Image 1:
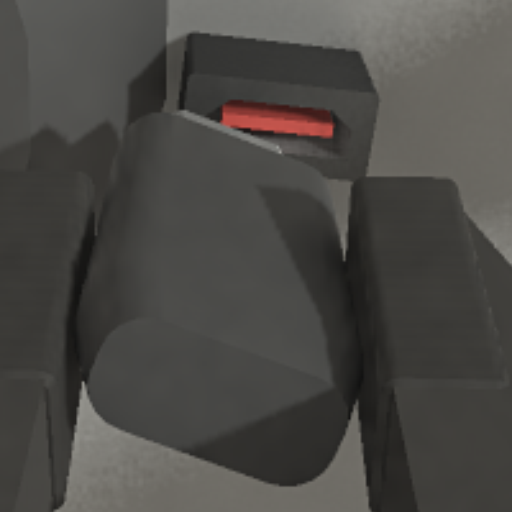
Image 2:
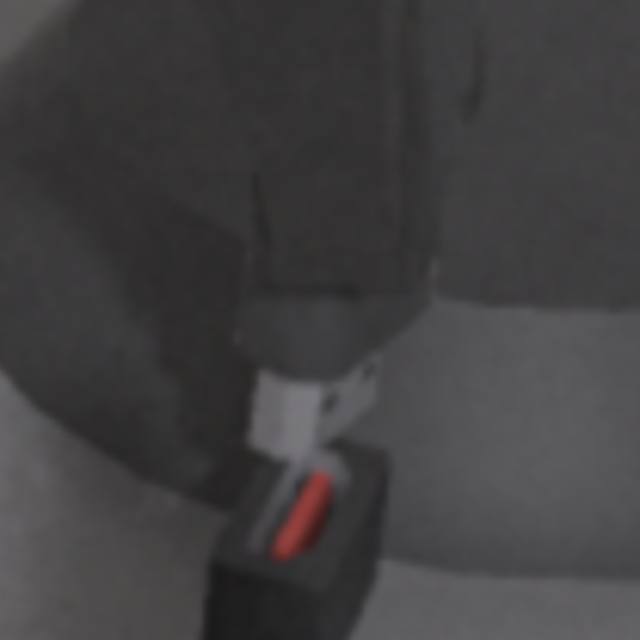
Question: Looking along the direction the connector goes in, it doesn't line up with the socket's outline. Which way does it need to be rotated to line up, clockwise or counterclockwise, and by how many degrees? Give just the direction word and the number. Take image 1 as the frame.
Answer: counterclockwise 14.4

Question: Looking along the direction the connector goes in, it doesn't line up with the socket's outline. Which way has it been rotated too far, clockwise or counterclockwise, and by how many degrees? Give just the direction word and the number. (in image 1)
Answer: clockwise 14.4

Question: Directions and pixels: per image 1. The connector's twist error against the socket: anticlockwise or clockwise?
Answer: The twist error is clockwise.

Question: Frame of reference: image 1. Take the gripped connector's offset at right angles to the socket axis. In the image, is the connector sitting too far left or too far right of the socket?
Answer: Left

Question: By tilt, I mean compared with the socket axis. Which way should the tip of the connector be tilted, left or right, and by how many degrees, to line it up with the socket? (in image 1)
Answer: Left, 2.0 degrees

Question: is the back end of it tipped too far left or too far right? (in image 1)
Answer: left

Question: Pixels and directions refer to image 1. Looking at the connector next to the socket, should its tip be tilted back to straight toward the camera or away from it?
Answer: Its tip should be tilted back toward the camera.

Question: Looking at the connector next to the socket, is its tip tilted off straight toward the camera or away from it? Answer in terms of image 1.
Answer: Its tip is tilted off away from the camera.
